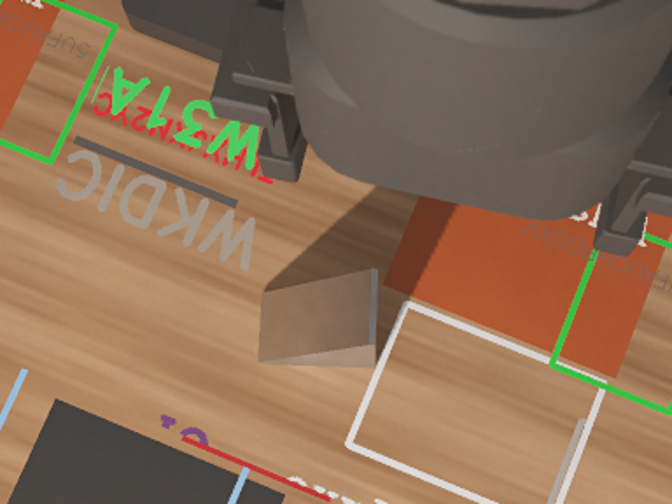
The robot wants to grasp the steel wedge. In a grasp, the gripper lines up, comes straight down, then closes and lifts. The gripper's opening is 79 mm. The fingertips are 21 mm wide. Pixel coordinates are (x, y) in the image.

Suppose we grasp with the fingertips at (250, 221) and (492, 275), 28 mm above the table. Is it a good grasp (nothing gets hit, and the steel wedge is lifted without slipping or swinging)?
No.
